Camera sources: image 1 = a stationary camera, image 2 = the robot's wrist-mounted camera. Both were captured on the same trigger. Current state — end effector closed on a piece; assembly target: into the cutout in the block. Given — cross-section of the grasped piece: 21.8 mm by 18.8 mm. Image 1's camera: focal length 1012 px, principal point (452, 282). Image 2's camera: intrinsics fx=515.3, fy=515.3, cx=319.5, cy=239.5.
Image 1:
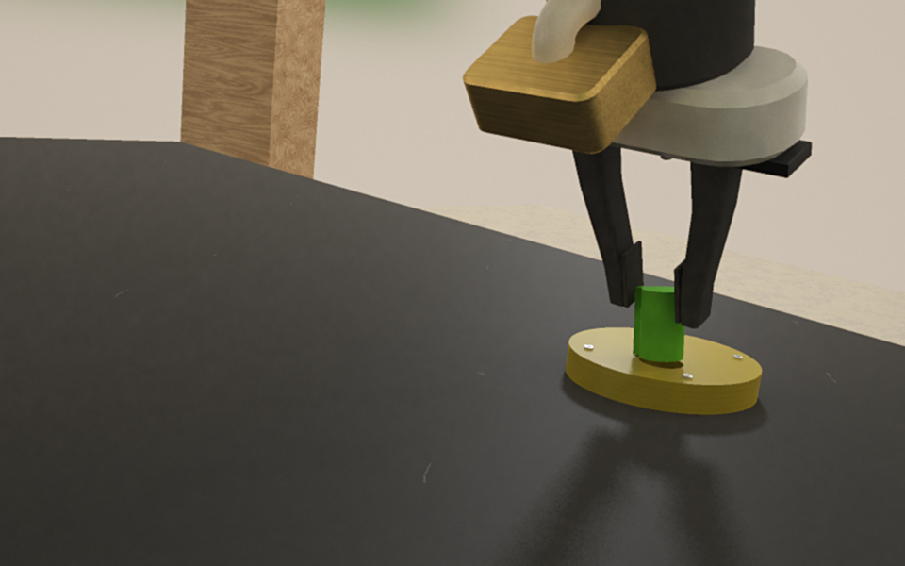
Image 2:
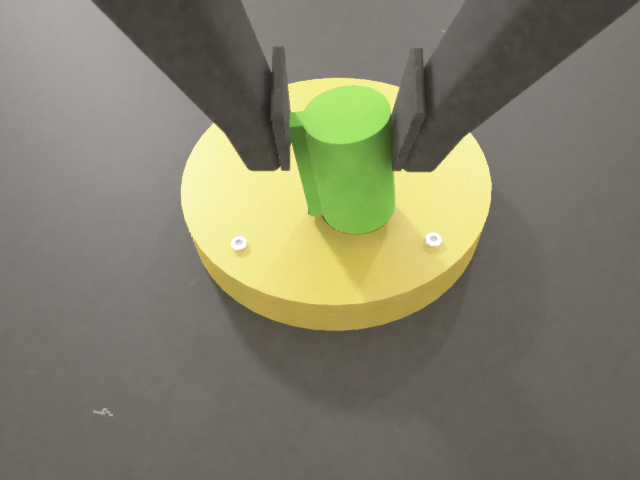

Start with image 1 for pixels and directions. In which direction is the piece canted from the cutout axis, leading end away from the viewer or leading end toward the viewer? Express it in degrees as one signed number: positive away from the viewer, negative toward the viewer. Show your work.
If it were straight, the piece would be seen about 75° from end-on
It's seen about 78° from end-on
Its tail end leans 78 - 75 = 3° away from the viewer, so its leading end points toward the viewer
Final answer: -3

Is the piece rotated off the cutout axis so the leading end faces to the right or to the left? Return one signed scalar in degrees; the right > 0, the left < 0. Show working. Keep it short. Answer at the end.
Leading end at (661, 357)
20 mm back along its center line: (663, 311)
If it were straight, that would be at (667, 312)
The difference has a component of 4.7 px to the left
At about 2.41 px/mm, that's 4.7 / 2.41 = 2.0 mm
Its tail end leans asin(2.0 / 20) = 6° that way, so its leading end points to the right
Final answer: 6

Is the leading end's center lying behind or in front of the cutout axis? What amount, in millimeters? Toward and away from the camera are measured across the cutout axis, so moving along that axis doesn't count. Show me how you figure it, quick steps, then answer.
Image 1: leading end at (661, 357), cutout at (661, 361)
Image 2: leading end at (358, 204), cutout at (356, 205)
Let g be the gap along the axis, d the offset away from image 1's camera, and s the offset to the right in image 1
s ≈ -0.4 mm
In image 1 it looks 1.9 mm out along the axis: 0.96 g + 0.26 d = 1.9
In image 2 it looks 0.6 mm across the axis (right is positive): -0.49 d + 0.87 s = 0.6
Solving: g = 2.5 mm, d = -1.9 mm
Final answer: in front, 1.9 mm
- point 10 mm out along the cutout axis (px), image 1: (664, 339)
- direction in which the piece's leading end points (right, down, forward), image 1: [-0.02, 0.99, 0.14]
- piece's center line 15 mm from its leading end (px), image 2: (352, 162)
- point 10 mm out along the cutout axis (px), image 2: (356, 179)
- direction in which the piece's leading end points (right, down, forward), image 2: [0.15, 0.60, 0.79]
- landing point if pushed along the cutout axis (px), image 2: (358, 210)
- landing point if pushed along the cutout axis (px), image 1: (660, 362)
